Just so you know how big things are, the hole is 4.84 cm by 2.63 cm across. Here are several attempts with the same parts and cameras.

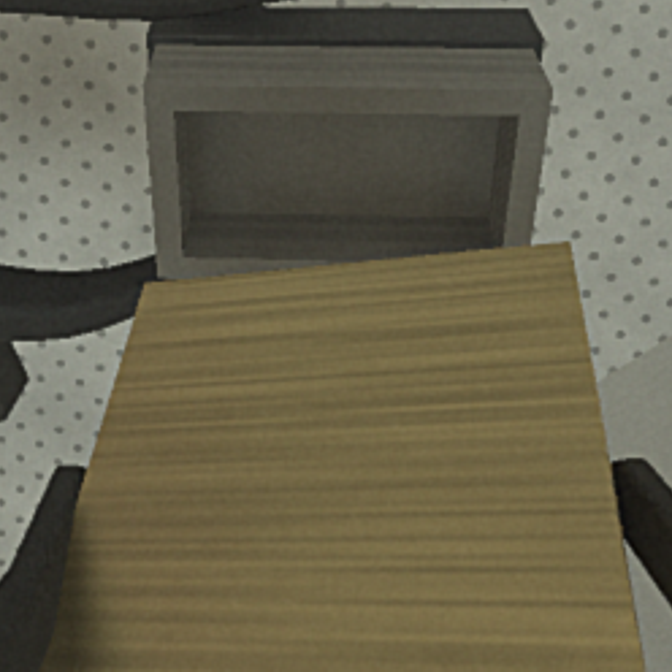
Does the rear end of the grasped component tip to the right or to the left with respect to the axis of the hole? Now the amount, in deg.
Left, 7°
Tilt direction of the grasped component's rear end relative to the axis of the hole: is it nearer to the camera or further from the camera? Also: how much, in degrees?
Further, 9°
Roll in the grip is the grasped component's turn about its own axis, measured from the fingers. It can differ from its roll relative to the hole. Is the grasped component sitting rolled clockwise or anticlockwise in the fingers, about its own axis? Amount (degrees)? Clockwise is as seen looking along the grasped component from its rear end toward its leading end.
Anticlockwise, 17°

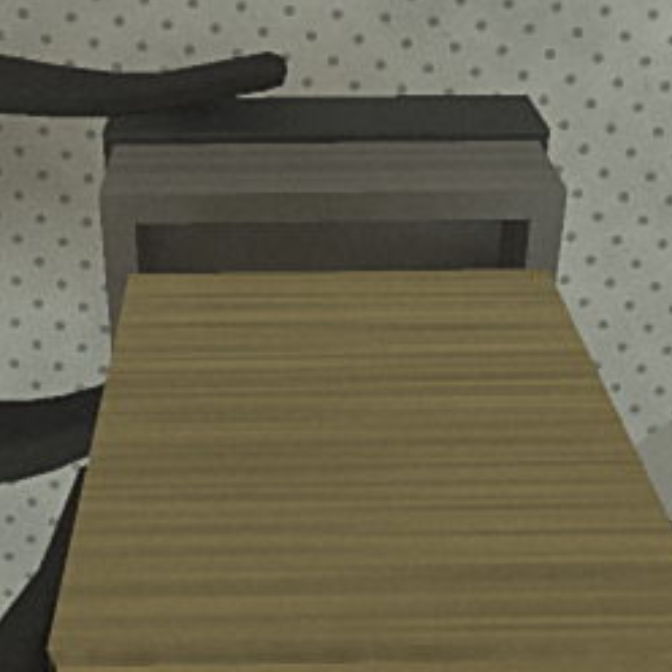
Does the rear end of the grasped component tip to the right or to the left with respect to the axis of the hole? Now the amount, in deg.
0°
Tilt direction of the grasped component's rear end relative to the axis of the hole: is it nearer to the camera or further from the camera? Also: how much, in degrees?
0°
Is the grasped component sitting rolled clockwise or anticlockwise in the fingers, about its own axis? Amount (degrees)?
0°

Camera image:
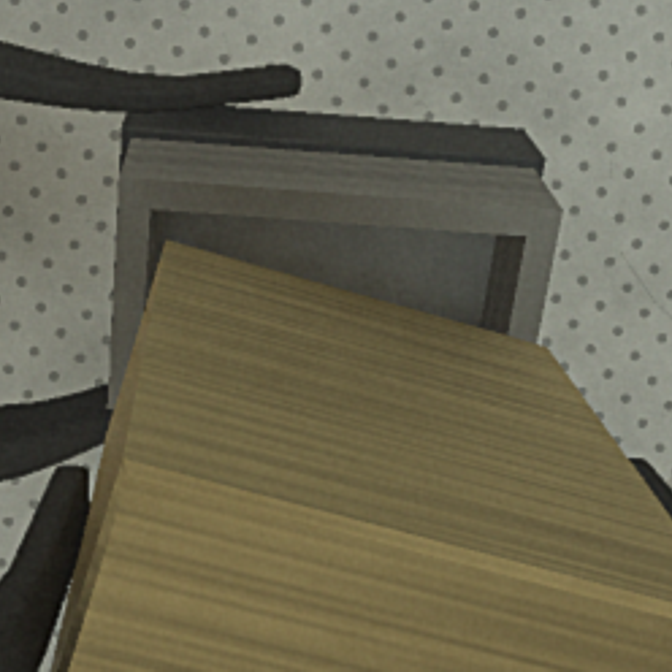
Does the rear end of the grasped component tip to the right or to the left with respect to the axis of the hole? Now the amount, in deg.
Right, 2°
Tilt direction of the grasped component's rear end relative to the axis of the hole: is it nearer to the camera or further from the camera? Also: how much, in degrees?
Nearer, 9°
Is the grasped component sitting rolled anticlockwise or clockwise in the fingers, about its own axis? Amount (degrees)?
Clockwise, 18°

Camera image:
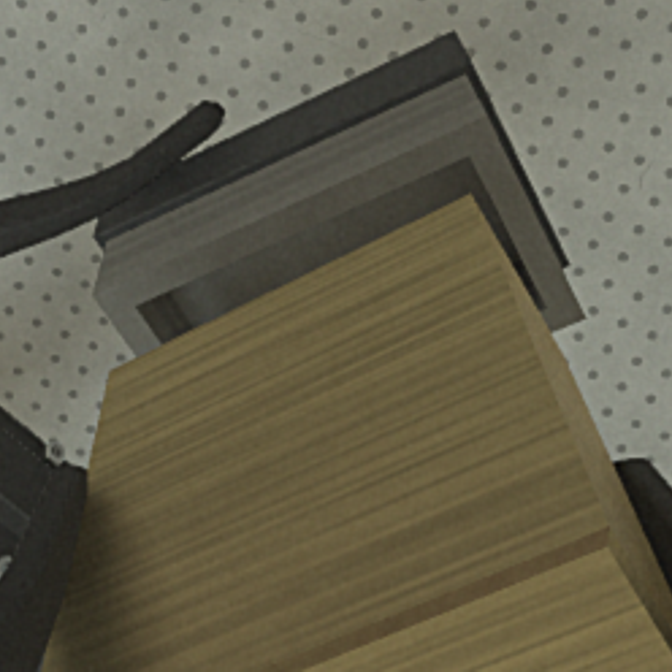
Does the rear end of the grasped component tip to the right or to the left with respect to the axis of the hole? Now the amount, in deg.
0°
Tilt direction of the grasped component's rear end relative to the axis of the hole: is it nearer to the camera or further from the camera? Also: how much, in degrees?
Nearer, 1°
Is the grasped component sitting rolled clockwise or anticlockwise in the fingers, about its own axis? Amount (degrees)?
Anticlockwise, 30°

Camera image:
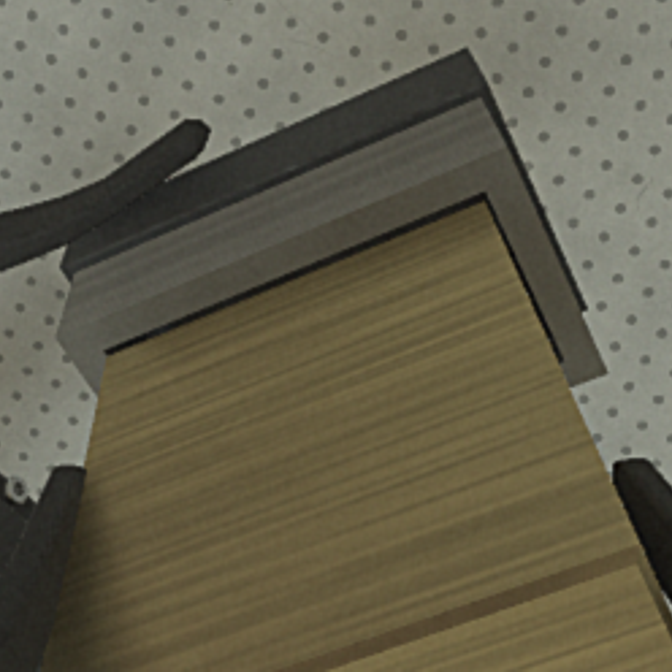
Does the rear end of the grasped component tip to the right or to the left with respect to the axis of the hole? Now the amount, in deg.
0°
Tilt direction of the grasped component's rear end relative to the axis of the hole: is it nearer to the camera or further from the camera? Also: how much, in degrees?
0°
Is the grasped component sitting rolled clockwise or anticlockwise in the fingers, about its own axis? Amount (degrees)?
Anticlockwise, 25°

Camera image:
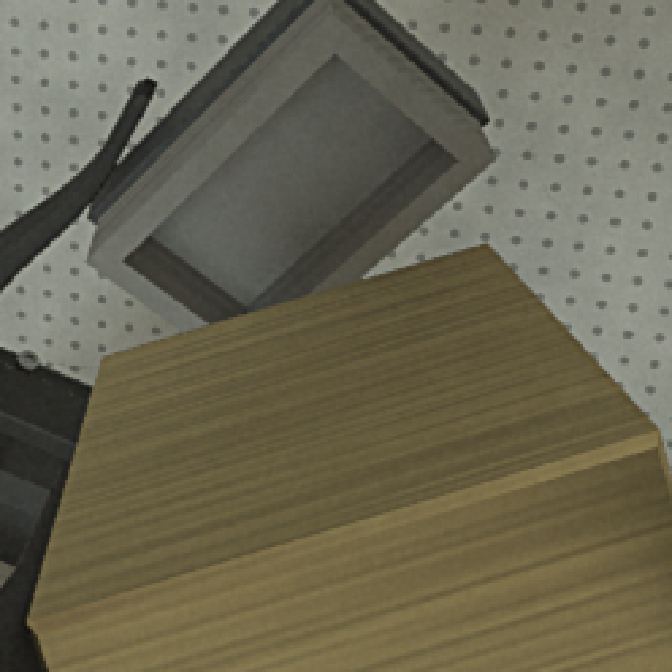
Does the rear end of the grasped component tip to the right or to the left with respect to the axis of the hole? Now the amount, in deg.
Right, 4°
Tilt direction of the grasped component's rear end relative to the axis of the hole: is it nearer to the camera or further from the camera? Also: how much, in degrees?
Nearer, 16°
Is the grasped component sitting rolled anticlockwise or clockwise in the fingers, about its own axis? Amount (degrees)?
Anticlockwise, 15°

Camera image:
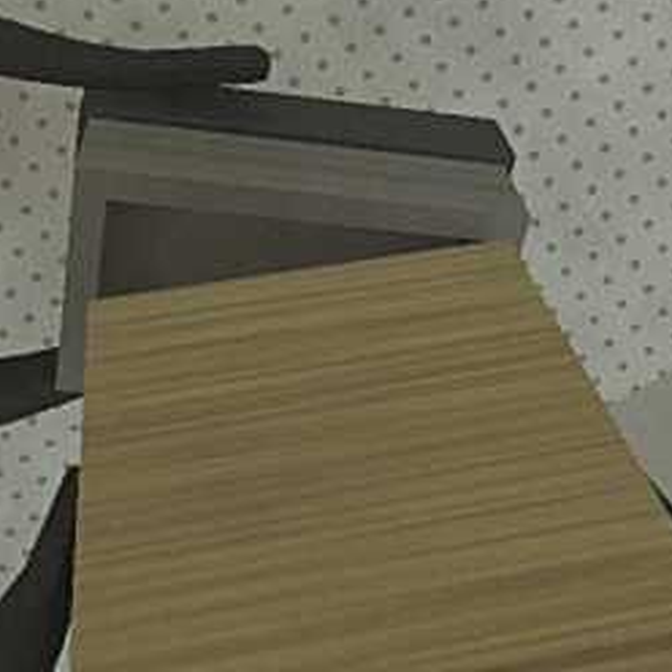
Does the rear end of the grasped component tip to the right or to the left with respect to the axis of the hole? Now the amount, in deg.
Right, 6°
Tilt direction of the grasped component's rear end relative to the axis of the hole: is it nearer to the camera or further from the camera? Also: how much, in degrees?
Further, 5°
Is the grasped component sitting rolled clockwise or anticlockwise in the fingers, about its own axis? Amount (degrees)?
Anticlockwise, 3°

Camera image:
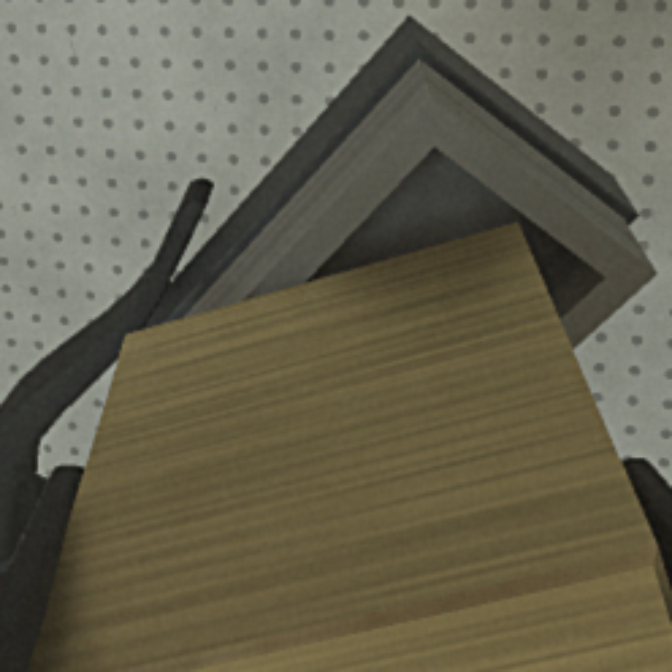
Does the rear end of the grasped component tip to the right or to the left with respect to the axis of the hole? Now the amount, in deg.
Right, 1°
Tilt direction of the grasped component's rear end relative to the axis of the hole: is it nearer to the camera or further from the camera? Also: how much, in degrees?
Nearer, 1°
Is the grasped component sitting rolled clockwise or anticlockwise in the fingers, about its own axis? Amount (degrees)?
Anticlockwise, 19°
